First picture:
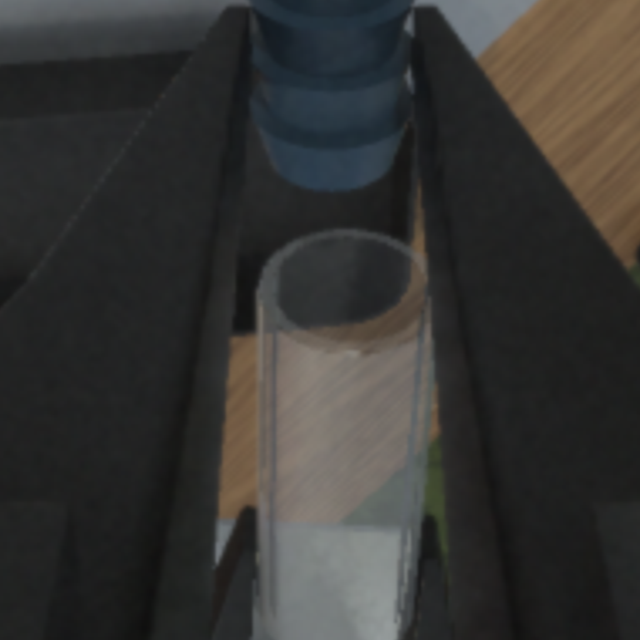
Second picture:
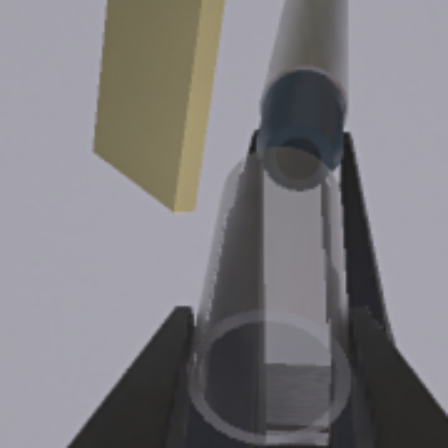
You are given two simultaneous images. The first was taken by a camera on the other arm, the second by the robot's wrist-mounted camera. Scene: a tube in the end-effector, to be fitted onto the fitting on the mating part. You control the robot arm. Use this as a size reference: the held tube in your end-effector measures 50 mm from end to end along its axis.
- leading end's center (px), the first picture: [350, 286]
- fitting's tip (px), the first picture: [331, 152]
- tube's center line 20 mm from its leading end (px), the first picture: [343, 421]
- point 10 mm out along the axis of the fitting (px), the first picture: [331, 230]
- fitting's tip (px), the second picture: [298, 158]
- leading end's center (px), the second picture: [281, 202]
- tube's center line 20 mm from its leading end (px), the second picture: [277, 260]
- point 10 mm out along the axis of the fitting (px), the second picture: [295, 181]
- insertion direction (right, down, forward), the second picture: [0.07, -0.49, 0.87]
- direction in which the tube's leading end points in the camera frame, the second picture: [0.04, -0.49, 0.87]
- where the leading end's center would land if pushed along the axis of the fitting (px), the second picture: [287, 162]
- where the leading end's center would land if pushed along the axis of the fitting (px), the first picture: [351, 156]

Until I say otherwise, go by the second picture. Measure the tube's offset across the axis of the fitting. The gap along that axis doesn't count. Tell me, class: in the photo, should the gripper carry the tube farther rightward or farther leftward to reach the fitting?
It should carry it farther rightward.

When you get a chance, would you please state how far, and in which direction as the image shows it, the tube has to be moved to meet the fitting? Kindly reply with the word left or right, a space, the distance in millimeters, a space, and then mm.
right 1.9 mm

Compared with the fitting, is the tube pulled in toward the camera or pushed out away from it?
Pushed out

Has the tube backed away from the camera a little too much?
Yes

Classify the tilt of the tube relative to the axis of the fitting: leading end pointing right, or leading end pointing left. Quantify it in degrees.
2 degrees left

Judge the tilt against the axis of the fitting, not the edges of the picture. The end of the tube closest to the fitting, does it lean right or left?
It leans left.
